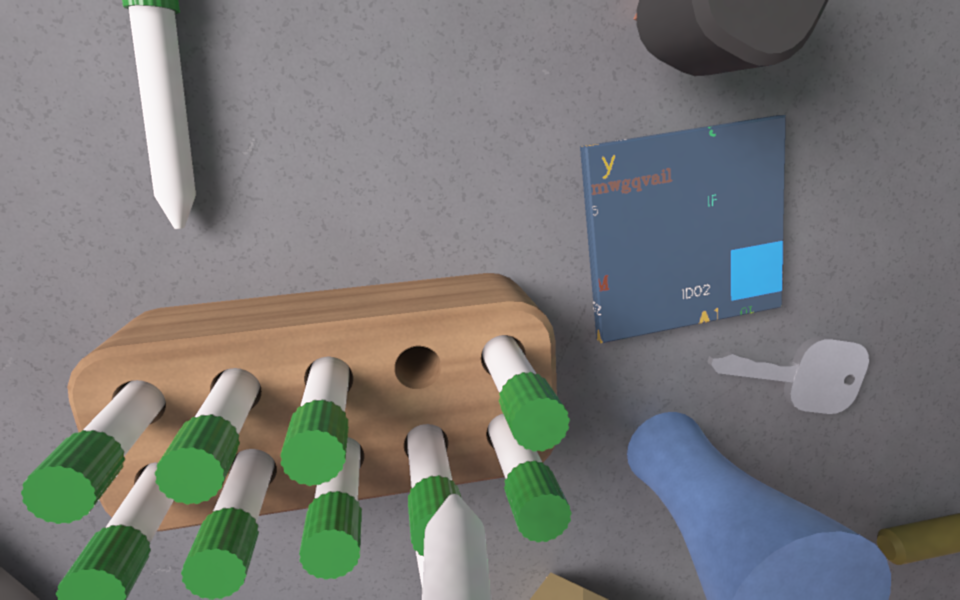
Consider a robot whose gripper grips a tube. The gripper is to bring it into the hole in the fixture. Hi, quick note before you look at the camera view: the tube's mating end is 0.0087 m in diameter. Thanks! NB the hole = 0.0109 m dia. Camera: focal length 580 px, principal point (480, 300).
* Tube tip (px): (454, 500)
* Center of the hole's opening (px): (417, 367)
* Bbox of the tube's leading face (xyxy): [447, 494, 461, 505]
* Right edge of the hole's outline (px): (441, 363)
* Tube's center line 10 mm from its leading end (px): (455, 544)
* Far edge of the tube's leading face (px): (455, 505)
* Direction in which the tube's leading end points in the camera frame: [-0.06, -0.31, 0.95]
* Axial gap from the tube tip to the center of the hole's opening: 46.4 mm
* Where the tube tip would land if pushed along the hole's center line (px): (429, 379)
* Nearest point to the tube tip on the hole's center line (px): (437, 484)

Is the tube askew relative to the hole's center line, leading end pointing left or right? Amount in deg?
6° right

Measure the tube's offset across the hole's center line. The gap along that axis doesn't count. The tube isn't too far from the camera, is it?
Yes, it is.

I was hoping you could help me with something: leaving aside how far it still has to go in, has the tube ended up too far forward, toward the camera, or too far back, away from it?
back

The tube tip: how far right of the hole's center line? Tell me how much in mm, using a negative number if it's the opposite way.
2.1
